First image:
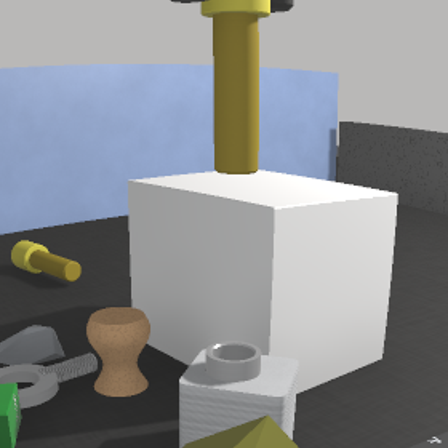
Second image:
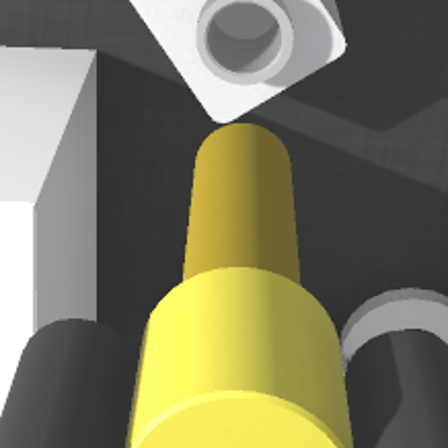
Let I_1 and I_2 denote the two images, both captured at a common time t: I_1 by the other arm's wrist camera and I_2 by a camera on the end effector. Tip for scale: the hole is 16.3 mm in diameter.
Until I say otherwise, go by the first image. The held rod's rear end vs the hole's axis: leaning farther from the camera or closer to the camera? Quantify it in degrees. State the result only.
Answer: 0°

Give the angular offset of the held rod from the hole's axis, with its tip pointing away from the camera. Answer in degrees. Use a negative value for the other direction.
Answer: 0

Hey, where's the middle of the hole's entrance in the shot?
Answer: (233, 351)

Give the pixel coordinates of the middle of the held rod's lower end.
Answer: (236, 172)

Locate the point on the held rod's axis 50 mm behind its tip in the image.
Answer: (235, 29)

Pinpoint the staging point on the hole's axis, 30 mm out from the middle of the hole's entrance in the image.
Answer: (235, 275)

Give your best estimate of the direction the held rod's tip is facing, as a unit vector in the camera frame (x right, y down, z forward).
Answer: [0.02, 0.91, 0.41]

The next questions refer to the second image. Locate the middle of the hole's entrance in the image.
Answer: (244, 39)

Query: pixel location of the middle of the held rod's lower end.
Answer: (242, 164)

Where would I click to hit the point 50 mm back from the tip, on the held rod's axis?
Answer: (240, 331)

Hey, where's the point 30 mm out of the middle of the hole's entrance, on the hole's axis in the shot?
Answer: (243, 86)

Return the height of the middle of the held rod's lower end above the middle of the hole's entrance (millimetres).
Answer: 67.6 mm

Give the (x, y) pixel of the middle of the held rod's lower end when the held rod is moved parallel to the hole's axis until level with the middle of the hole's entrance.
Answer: (244, 39)

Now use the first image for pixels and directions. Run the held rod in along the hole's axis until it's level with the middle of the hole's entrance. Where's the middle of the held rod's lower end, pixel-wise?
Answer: (233, 351)
